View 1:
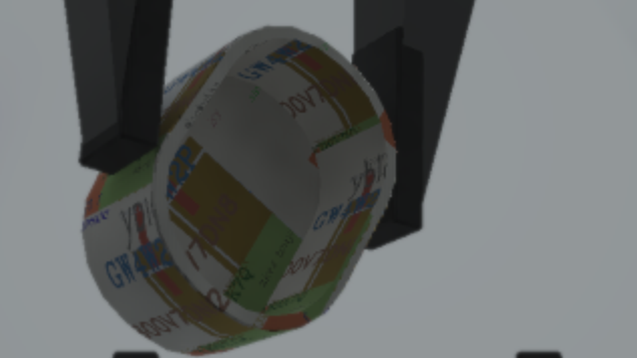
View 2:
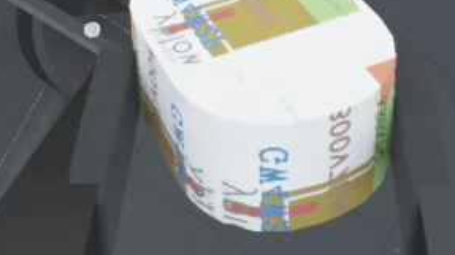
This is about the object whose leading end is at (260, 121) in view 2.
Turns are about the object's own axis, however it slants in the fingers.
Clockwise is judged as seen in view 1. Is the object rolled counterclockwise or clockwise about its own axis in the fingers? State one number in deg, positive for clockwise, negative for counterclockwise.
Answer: 26
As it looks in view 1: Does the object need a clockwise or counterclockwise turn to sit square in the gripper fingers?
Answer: counterclockwise
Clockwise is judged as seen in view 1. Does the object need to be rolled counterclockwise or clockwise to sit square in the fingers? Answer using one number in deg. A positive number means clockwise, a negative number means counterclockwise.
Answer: -26
